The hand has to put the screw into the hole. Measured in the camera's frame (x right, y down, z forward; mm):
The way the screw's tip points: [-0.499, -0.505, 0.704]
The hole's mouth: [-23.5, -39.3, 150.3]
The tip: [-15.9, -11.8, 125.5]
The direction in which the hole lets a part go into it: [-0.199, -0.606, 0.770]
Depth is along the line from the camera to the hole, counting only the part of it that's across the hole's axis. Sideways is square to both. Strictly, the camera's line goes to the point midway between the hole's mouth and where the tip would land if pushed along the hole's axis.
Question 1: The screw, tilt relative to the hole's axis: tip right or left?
left
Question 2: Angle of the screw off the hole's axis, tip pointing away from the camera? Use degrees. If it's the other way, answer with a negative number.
1
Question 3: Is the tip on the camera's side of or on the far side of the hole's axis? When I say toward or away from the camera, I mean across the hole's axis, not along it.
far side
